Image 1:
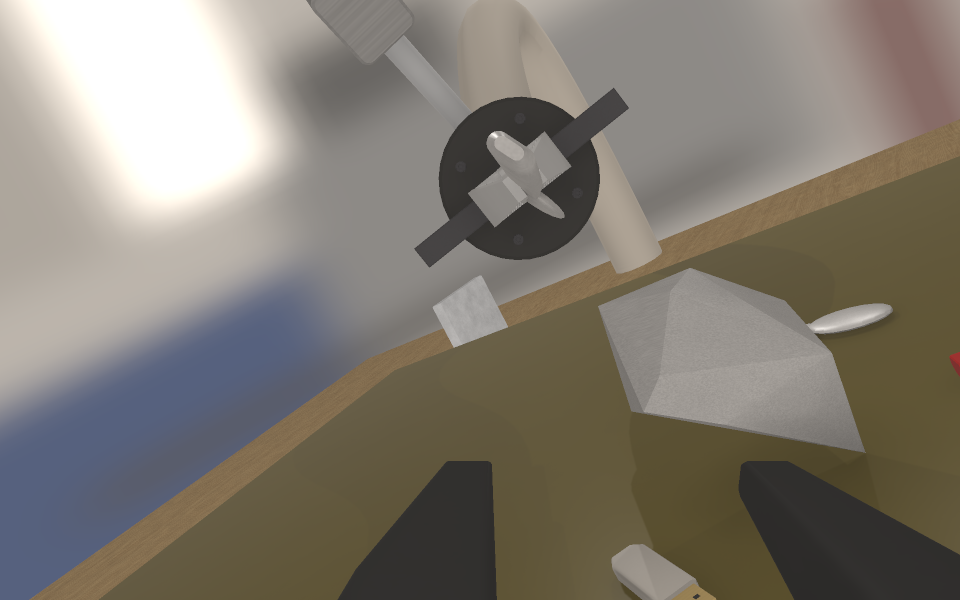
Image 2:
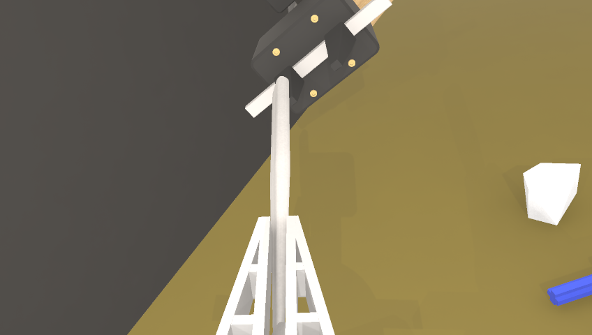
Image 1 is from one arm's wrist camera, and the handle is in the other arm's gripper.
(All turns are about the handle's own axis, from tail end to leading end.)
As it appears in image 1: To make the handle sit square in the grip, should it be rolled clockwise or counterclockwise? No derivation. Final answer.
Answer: Clockwise

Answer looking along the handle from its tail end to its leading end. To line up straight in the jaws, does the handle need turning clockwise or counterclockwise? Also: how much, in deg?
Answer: Counterclockwise, 18.1°

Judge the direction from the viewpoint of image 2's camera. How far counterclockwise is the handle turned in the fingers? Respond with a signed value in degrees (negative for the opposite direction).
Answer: -18.1
